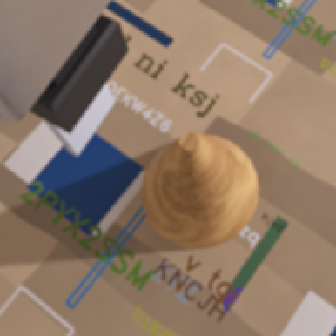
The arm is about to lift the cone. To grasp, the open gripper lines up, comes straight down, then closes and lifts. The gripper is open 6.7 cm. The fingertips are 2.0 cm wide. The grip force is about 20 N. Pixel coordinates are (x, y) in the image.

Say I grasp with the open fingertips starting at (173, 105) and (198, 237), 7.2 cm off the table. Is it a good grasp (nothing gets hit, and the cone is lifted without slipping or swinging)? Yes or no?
Yes
